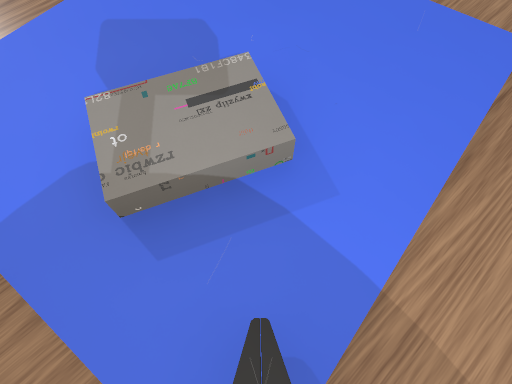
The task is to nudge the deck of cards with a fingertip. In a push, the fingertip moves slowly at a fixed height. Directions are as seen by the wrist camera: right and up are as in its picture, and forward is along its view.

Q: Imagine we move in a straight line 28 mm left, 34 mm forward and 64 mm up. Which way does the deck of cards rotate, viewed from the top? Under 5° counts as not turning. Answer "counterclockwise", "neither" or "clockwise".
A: neither
